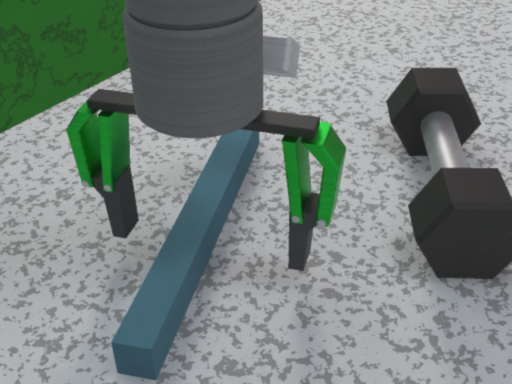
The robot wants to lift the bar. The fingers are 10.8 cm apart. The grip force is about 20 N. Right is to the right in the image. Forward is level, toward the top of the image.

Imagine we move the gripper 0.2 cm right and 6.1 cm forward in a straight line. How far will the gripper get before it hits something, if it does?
All the way
